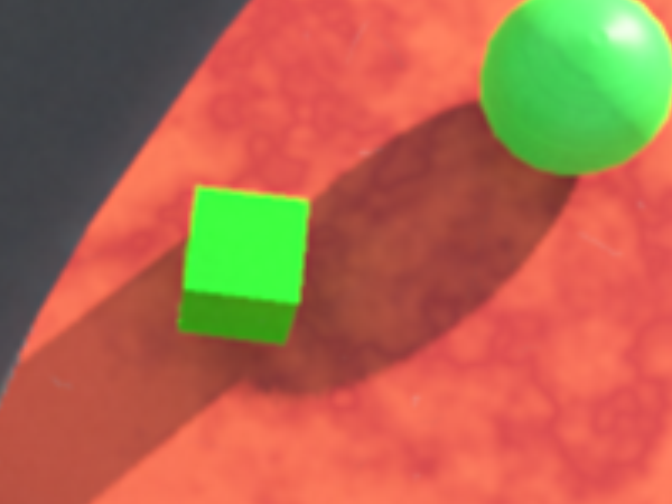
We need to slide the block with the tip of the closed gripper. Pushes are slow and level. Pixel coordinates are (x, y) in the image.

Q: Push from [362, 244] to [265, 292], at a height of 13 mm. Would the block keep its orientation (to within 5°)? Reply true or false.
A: false
